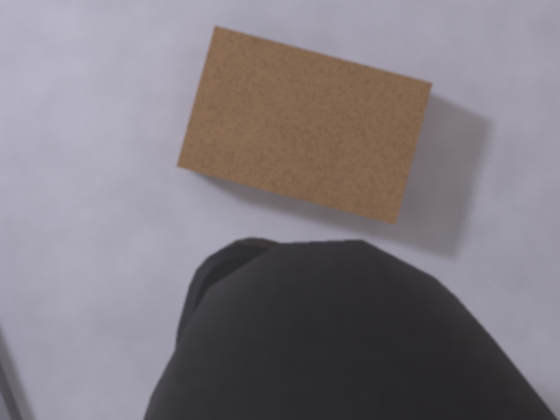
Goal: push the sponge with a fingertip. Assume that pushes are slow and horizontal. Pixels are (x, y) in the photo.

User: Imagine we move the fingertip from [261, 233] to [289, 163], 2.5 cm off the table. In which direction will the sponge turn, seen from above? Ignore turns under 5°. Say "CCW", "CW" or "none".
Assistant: none
